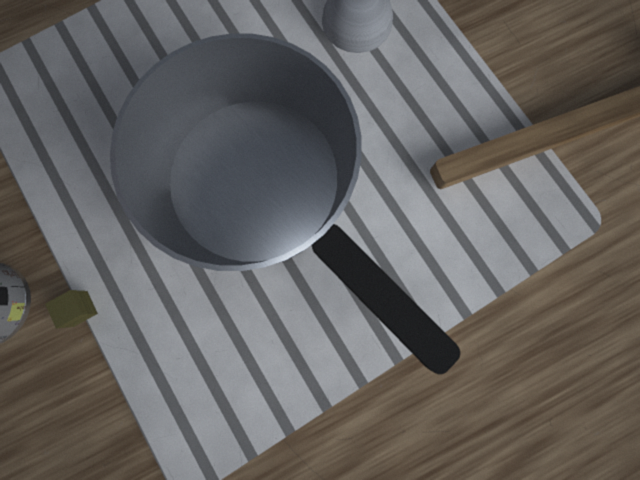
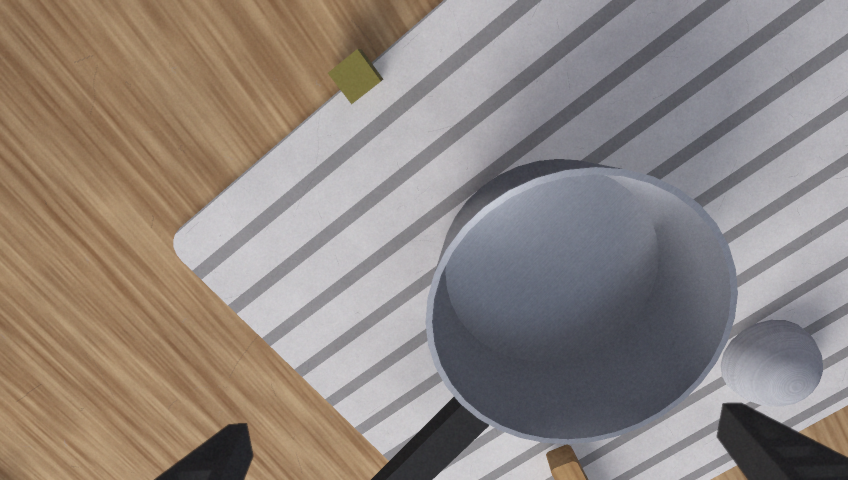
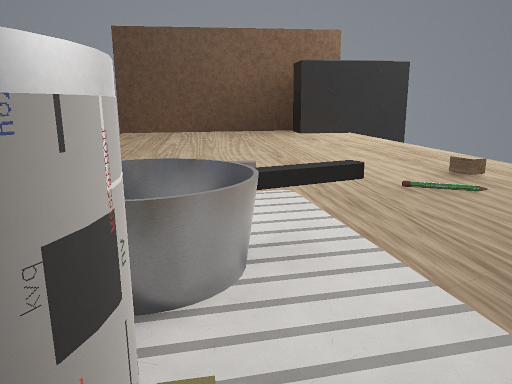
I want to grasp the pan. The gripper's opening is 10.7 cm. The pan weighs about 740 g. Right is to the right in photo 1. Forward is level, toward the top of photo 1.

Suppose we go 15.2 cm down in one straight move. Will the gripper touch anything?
No.
